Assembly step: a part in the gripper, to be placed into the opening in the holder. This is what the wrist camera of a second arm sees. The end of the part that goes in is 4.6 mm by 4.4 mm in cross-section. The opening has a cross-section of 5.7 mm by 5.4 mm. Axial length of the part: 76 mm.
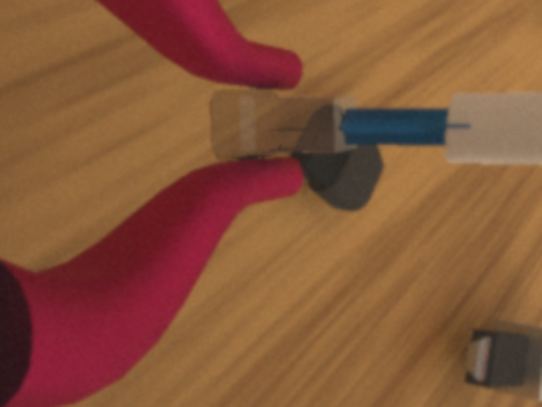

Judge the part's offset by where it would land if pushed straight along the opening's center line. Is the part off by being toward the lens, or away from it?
Toward the lens, 30.1 mm.

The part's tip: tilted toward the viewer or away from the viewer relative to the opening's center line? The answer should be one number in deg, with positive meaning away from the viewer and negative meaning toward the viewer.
1

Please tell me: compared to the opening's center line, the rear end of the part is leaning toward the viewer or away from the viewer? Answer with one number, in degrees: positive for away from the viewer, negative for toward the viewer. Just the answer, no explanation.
-1

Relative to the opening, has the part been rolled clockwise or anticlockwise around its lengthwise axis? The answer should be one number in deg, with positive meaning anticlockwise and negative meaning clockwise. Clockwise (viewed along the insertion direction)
-25

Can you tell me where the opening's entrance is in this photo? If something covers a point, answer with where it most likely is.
(345, 123)

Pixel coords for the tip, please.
(347, 127)

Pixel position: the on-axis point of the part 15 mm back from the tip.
(459, 127)

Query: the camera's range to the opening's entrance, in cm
12.1 cm

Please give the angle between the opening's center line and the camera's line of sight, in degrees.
65°
